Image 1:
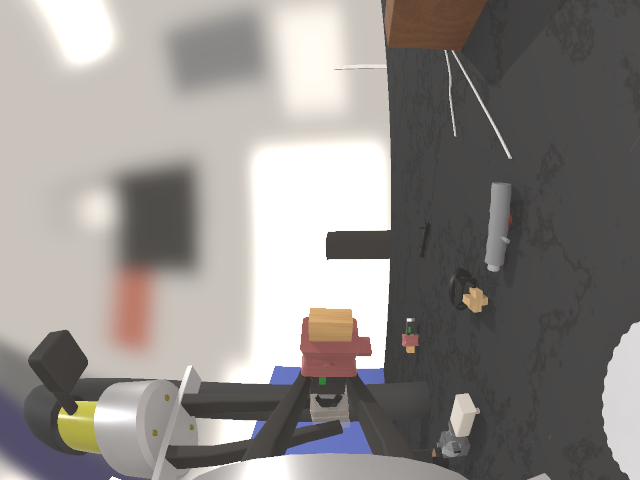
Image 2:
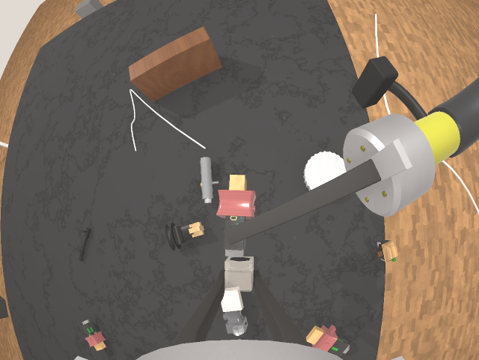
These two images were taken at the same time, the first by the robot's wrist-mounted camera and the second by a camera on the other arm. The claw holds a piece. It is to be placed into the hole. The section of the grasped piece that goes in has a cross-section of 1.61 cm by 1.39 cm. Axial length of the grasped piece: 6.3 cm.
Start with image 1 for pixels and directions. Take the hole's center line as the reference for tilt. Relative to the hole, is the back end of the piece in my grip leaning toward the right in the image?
Yes
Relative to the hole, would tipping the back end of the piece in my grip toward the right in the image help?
No
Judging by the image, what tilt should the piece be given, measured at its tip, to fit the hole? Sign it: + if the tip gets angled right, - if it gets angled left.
6°
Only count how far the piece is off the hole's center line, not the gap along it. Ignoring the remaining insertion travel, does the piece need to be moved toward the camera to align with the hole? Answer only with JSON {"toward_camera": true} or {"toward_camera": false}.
{"toward_camera": true}
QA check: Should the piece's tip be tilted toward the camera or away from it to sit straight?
The tip should be tilted 2° toward the camera.
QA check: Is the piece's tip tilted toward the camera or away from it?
The tip is tilted 2° away from the camera.
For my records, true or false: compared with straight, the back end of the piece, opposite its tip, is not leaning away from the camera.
True
